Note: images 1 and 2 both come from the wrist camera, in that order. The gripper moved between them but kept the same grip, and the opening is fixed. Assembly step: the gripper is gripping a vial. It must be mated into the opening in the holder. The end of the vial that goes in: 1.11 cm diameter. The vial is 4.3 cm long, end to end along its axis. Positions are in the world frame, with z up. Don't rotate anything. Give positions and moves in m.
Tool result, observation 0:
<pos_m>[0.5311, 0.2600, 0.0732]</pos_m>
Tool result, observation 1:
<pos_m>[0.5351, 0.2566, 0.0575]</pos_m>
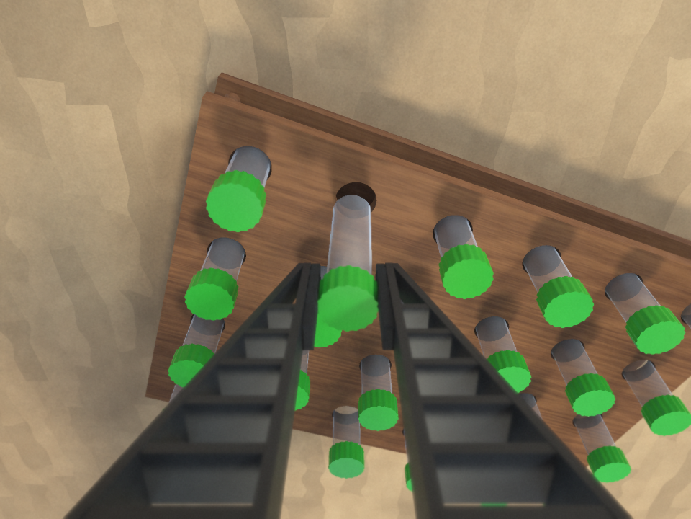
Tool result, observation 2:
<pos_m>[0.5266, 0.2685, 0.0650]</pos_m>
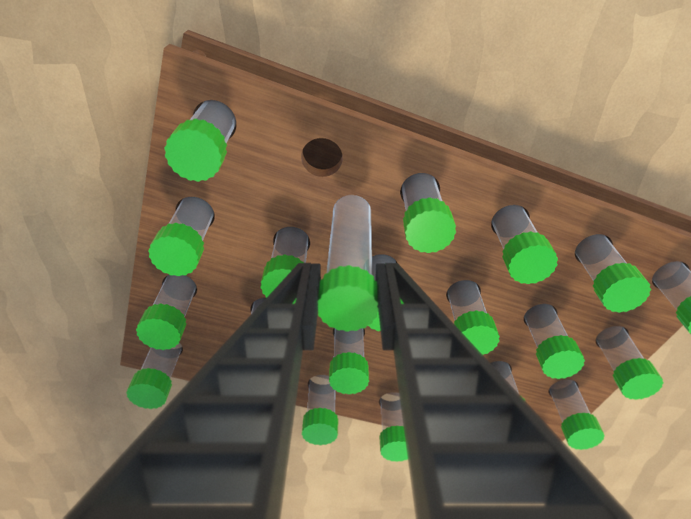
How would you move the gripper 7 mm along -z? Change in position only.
[0.0000, 0.0000, -0.0070]
